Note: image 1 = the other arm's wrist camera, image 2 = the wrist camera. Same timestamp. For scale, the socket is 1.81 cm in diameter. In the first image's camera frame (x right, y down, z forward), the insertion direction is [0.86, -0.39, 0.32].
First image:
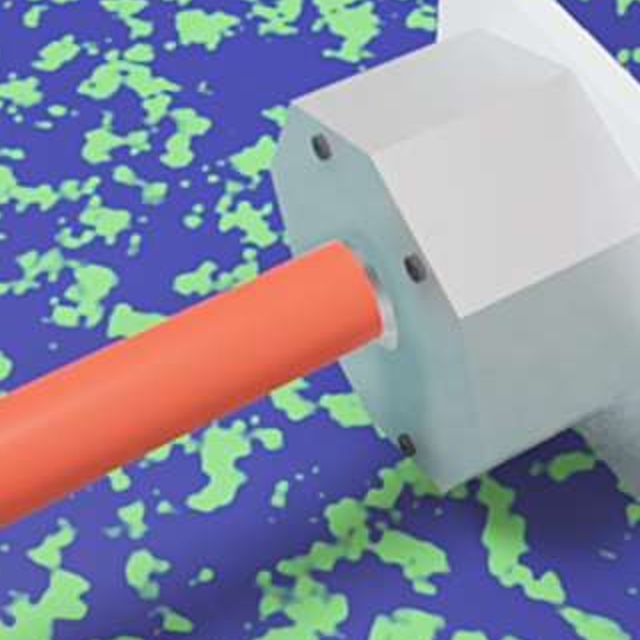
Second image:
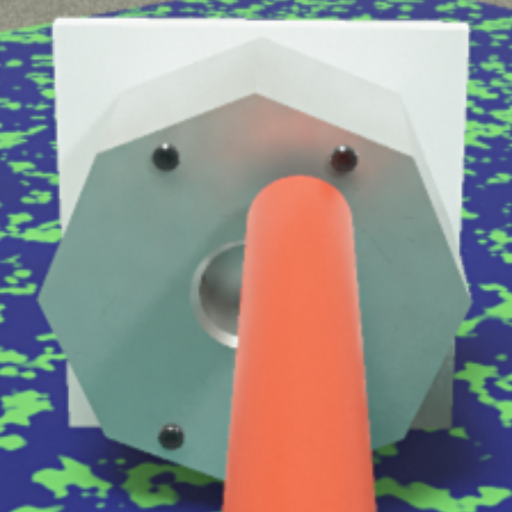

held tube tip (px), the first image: [355, 290]
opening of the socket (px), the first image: [366, 295]
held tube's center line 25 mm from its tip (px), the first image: [218, 356]
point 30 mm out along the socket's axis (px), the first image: [215, 366]
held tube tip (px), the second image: [299, 225]
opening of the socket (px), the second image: [250, 295]
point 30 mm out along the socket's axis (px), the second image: [243, 372]
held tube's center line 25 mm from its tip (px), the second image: [299, 289]
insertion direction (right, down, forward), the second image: [-0.02, -0.32, 0.95]
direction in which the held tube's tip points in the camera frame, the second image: [-0.02, -0.35, 0.94]
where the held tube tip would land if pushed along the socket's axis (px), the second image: [299, 210]
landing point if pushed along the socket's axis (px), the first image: [393, 272]

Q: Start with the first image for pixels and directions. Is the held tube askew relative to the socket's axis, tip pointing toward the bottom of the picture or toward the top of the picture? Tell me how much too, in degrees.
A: 1° up

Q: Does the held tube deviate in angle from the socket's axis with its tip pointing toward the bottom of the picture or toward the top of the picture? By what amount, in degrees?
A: 1° up

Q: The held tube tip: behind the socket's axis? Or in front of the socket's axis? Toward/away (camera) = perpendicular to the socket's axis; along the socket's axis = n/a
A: in front

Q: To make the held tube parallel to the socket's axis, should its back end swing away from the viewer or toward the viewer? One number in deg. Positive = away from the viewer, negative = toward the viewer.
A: -1
